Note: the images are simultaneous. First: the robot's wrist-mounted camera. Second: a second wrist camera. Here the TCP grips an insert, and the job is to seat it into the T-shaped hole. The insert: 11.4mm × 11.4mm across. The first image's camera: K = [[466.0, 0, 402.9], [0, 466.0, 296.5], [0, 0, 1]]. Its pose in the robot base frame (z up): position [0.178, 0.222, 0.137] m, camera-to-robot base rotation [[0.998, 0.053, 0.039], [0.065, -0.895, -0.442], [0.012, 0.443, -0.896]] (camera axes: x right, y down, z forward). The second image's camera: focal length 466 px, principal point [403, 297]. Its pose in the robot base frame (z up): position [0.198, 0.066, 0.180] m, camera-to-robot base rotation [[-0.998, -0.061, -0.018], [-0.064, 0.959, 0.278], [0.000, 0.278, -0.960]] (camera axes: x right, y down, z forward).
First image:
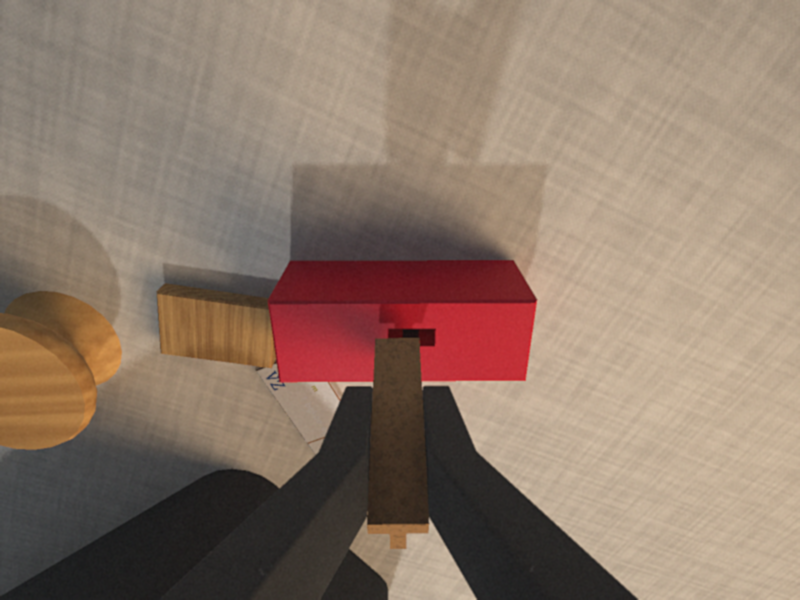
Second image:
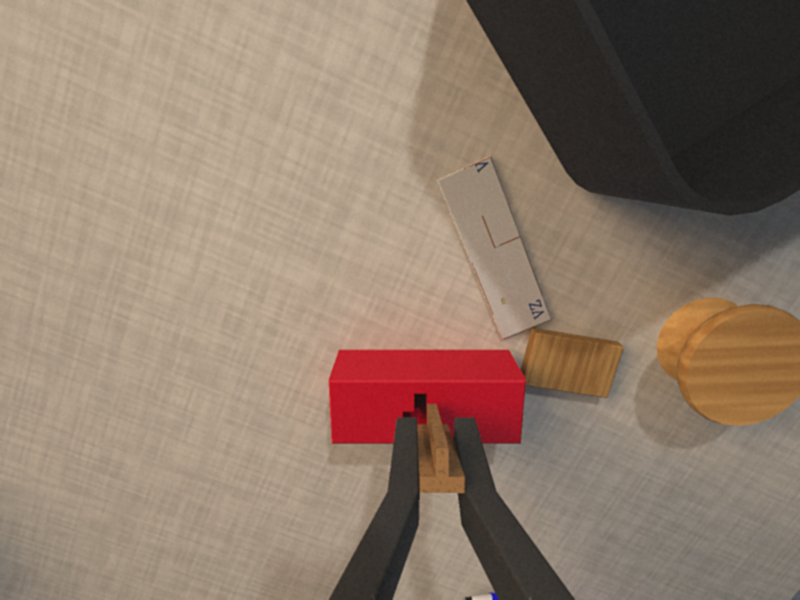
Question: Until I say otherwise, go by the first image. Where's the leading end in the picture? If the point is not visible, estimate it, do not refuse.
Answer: [397, 353]

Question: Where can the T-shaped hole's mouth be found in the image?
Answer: [411, 349]

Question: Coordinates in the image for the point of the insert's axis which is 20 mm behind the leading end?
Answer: [397, 417]

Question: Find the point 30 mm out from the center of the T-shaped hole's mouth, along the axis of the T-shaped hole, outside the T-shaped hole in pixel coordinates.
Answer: [415, 423]

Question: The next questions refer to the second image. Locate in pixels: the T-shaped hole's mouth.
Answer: [420, 409]

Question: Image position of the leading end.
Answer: [431, 419]

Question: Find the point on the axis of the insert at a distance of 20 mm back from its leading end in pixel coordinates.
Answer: [435, 437]

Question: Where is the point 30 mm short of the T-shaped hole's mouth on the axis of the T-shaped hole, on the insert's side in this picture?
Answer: [423, 460]

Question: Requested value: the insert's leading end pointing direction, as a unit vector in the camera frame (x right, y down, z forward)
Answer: [0.00, -0.02, 1.00]

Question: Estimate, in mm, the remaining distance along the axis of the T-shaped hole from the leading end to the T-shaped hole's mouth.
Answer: 4.4 mm

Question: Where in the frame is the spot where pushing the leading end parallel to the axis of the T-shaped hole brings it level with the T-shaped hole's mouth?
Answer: [430, 413]

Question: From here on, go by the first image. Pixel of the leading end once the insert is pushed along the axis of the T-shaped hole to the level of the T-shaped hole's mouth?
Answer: [397, 344]

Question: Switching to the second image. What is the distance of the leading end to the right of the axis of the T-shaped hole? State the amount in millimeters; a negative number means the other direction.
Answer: 3.7

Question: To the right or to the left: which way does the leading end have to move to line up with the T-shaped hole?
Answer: left

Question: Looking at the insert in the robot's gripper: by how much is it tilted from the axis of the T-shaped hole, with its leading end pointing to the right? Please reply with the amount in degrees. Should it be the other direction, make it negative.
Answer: -1

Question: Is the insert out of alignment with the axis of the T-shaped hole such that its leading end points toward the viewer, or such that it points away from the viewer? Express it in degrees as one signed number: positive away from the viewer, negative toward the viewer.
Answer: 15

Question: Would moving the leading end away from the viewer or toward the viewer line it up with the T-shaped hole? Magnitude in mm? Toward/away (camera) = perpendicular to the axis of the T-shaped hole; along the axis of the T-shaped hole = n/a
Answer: toward, 1.9 mm
